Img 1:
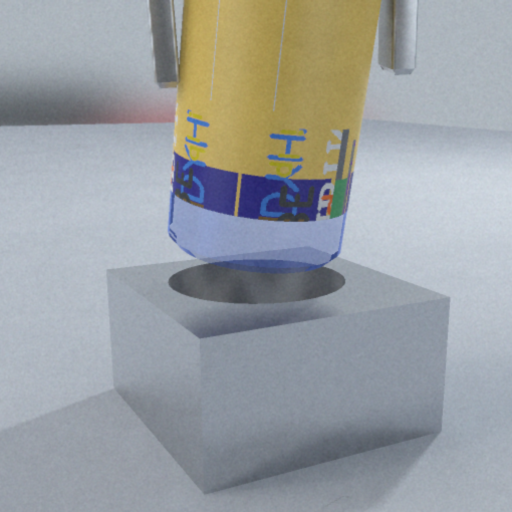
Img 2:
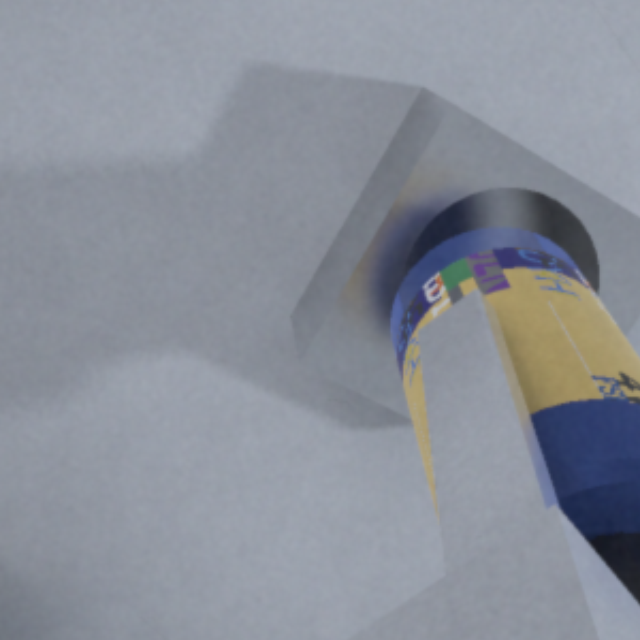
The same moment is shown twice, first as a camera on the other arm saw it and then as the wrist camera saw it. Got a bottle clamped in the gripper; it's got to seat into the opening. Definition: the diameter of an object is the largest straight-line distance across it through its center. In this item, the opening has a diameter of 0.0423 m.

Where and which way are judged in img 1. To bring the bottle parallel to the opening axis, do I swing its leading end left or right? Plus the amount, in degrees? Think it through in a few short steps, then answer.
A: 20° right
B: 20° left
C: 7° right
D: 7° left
Leading end at [254, 245]
30 mm back along its center line: [269, 112]
If it were straight, that would be at [252, 110]
The difference has a component of 16.4 px right
At about 4.64 px/mm, that's 16.4 / 4.64 = 3.5 mm
Its back end leans asin(3.5 / 30) = 7° that way, so its leading end points left
Answer: C

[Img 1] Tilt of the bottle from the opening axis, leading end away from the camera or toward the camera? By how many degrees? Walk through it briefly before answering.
If it were straight, the bottle would be seen about 78° from end-on
It's seen about 72° from end-on
Its back end leans 78 - 72 = 6° toward the camera, so its leading end points away from the camera
Answer: away, 6°

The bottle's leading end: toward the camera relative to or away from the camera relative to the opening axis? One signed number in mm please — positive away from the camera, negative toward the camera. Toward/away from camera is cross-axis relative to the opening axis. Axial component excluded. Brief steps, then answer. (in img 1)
Img 1: leading end at [254, 245], opening at [256, 279]
Img 2: leading end at [487, 315], opening at [501, 288]
Let g be the gap along the axis, d the offset away from img 1's camera, and s the offset to the right in img 1
s ≈ -0.6 mm
In img 1 it looks 7.6 mm out along the axis: 0.97 g + 0.25 d = 7.6
In img 2 it looks -5.6 mm across the axis (right is positive): 0.99 d - 0.14 s = -5.6
Solving: g = 9.3 mm, d = -5.7 mm
Answer: -5.7
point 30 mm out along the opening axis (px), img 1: [256, 151]
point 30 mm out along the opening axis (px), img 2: [543, 336]
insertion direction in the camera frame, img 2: [-0.13, -0.34, 0.93]
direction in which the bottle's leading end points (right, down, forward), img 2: [-0.11, -0.48, 0.87]
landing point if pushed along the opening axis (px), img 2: [476, 301]
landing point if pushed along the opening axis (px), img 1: [254, 285]
